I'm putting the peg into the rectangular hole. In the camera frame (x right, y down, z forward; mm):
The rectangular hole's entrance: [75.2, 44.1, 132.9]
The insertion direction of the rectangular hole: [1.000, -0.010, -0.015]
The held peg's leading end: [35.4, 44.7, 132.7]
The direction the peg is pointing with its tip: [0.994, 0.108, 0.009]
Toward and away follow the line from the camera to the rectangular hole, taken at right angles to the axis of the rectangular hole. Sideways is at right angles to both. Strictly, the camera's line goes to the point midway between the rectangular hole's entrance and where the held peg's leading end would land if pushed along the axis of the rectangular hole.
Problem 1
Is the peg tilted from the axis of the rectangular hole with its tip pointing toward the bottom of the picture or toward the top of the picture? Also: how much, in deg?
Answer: down, 5.9°
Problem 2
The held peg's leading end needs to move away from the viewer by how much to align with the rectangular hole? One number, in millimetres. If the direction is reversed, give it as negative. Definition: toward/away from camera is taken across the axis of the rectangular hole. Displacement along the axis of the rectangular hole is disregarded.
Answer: 1
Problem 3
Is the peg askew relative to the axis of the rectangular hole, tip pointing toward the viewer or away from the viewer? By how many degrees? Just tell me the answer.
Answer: away, 3.4°
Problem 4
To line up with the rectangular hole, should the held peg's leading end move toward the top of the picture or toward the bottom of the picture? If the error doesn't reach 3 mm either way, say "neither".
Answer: neither
